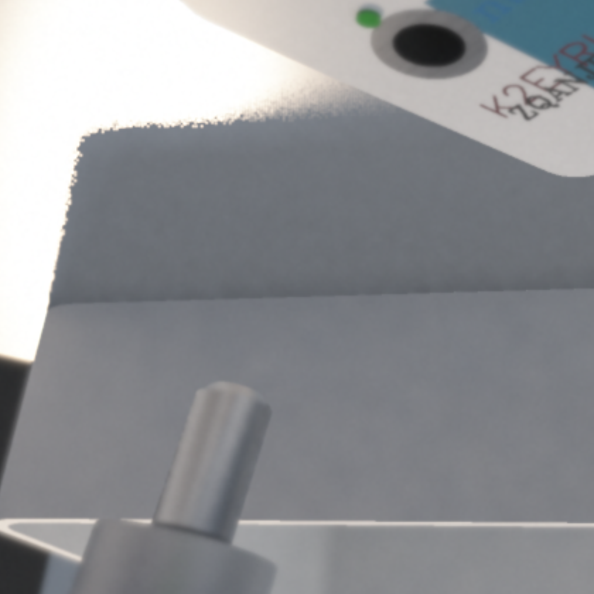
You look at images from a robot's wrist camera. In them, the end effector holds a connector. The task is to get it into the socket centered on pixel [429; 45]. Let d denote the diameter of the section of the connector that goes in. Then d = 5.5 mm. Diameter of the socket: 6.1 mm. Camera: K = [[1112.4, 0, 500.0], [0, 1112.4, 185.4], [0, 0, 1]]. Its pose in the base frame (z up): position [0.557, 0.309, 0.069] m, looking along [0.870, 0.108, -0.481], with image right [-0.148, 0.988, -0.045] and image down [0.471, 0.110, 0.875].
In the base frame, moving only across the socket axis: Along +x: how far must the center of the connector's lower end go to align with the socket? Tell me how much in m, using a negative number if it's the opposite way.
-0.004
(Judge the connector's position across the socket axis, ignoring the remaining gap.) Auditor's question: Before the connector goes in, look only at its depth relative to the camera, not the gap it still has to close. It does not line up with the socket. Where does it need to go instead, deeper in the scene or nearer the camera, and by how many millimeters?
Nearer the camera, 5 mm
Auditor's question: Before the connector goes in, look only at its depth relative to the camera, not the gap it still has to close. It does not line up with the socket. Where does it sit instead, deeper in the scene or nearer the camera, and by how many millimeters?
Deeper in the scene, 5 mm
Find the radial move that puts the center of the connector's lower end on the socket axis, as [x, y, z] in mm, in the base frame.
[-4.2, 11.2, 0.0]
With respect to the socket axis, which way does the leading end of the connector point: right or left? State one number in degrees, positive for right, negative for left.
9
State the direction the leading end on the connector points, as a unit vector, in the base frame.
[-0.02, 0.15, -0.99]
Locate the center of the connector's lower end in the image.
(237,392)
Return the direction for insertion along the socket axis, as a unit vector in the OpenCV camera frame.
[0.04, -0.88, 0.48]
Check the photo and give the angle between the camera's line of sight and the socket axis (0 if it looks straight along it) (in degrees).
54°
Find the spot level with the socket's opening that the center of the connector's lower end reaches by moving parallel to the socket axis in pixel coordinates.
(292,57)
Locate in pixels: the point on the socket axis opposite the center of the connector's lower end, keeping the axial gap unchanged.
(397,388)
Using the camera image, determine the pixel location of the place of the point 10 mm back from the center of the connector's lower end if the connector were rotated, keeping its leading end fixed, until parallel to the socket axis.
(214,534)
